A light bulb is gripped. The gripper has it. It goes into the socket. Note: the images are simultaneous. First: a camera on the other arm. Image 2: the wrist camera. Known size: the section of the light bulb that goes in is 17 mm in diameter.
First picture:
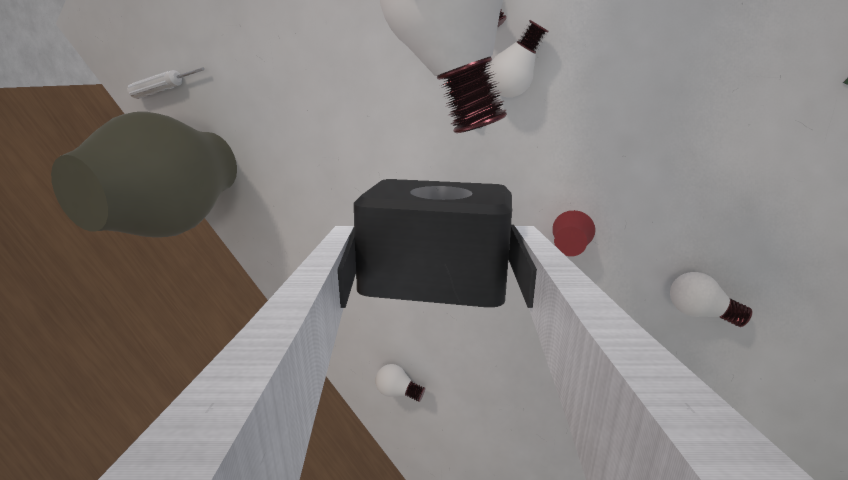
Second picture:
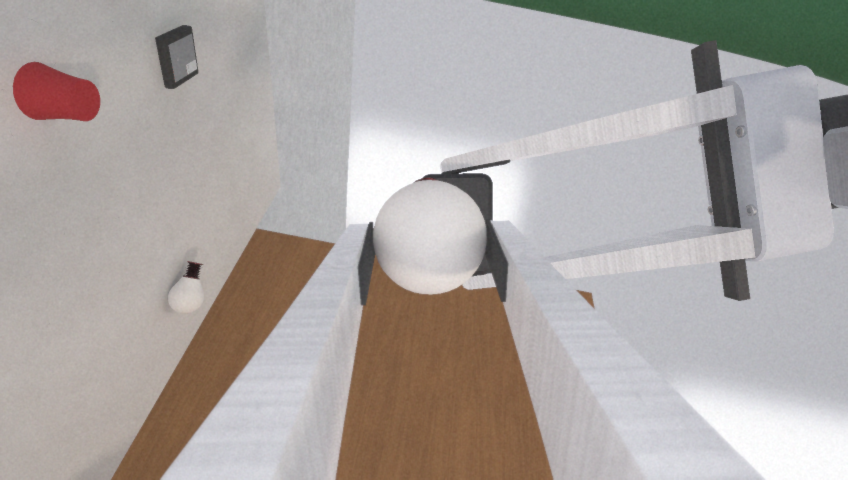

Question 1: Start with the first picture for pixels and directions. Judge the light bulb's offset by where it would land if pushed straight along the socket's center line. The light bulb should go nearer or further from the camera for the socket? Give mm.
Nearer, 13.0 mm.
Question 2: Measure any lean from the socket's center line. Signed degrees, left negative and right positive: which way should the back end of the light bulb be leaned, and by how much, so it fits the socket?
+19°
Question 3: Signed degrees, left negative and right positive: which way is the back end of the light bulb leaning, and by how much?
-19°
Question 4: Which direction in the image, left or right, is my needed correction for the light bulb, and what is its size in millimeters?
Left, 10.5 mm
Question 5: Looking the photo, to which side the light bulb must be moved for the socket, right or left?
Left
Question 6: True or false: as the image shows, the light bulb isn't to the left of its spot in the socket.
True
